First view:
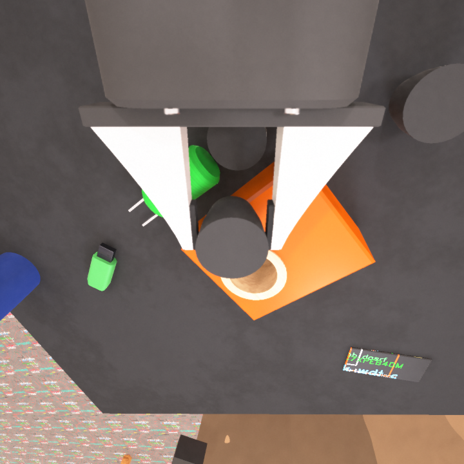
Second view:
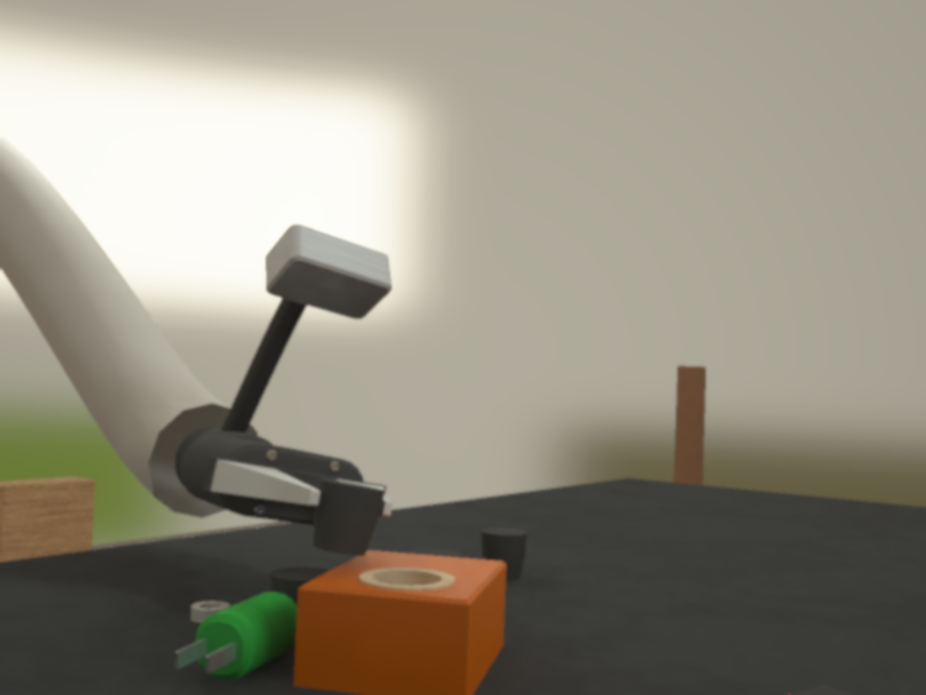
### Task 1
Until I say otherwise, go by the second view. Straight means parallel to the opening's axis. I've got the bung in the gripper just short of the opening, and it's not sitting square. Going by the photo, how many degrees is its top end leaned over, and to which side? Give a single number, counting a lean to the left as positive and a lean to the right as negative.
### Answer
-9°
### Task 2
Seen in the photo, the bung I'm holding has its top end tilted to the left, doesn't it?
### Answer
No
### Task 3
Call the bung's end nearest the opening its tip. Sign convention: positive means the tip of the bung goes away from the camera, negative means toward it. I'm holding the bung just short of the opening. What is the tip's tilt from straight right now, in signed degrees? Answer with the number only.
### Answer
-4
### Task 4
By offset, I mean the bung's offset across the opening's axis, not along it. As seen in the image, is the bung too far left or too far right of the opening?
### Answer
Too far left
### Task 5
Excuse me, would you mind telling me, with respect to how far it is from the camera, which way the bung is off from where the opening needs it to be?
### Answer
Too far from the camera
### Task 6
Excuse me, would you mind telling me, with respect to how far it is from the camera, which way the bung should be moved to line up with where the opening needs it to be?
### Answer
Nearer the camera
